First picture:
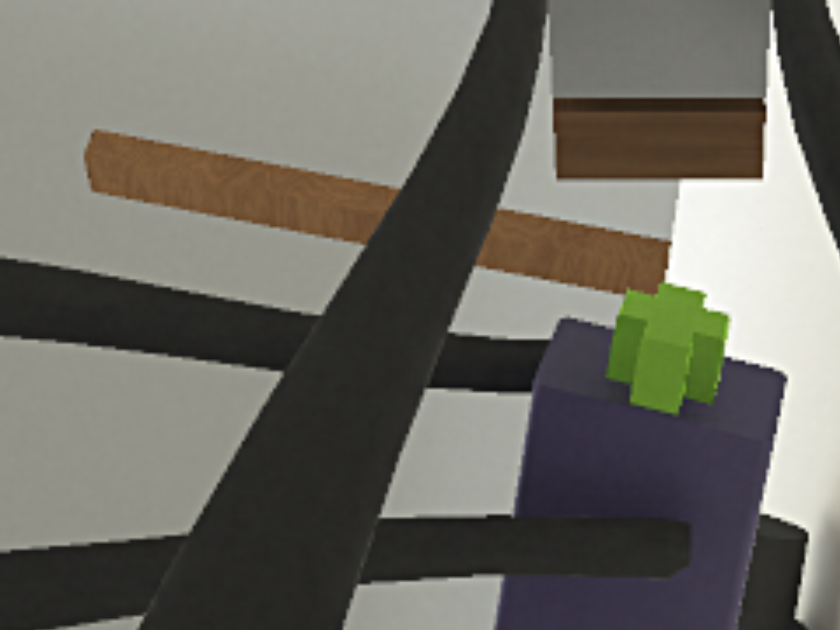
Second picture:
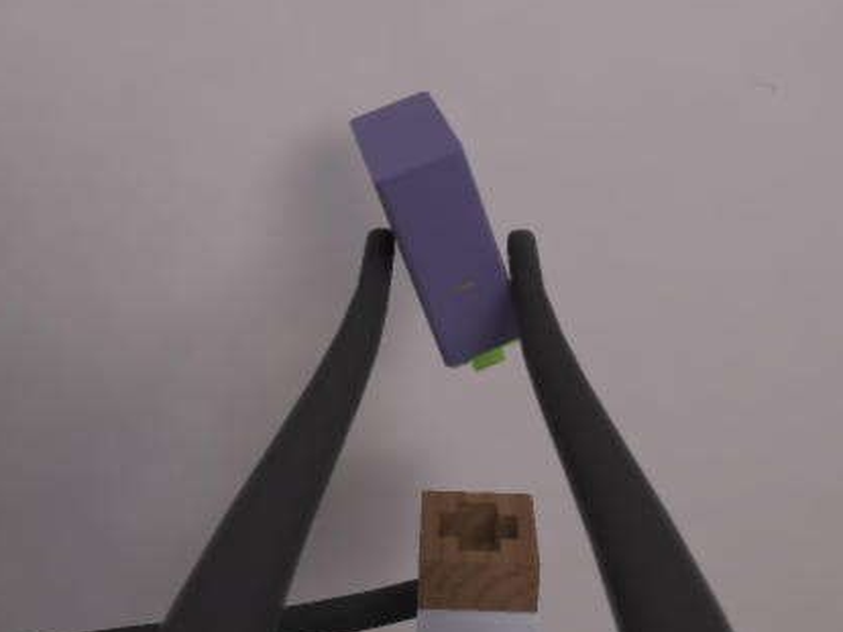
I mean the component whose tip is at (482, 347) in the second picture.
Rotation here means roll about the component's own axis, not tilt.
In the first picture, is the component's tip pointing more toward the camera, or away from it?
toward

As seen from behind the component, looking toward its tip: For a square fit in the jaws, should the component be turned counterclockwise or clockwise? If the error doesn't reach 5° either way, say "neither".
clockwise

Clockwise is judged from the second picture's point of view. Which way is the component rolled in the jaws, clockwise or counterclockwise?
counterclockwise
